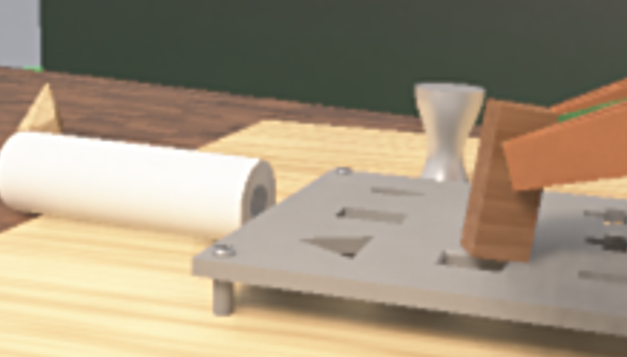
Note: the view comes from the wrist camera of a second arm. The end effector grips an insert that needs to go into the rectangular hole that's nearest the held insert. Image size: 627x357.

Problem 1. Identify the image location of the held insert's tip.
[493, 253]
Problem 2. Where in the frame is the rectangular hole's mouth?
[473, 260]
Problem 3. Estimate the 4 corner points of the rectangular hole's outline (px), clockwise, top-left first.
[447, 250], [506, 258], [501, 271], [438, 263]
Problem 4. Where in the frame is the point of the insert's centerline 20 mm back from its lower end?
[509, 171]
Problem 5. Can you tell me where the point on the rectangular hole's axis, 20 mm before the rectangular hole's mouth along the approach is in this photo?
[479, 177]
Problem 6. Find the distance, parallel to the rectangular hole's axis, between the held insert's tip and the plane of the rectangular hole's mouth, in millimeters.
1.3 mm
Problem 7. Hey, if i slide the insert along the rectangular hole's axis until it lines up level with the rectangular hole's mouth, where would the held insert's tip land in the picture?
[493, 259]
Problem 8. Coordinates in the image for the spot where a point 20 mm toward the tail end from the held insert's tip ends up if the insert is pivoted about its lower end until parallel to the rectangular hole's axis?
[500, 170]
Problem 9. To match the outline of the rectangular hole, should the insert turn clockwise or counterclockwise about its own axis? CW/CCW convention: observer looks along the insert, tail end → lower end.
Clockwise
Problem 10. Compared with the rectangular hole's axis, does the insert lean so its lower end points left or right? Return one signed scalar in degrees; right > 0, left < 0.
-6.2
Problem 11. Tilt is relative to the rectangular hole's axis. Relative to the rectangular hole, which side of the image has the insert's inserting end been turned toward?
Left
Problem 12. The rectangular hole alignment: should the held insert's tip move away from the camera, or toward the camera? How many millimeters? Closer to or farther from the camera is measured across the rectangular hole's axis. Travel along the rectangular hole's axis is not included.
Hard to tell from this view: somewhere between 7.0 mm toward and 3.0 mm away. I'd look again from closer, or from another side.
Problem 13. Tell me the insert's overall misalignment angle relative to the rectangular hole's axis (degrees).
6.7
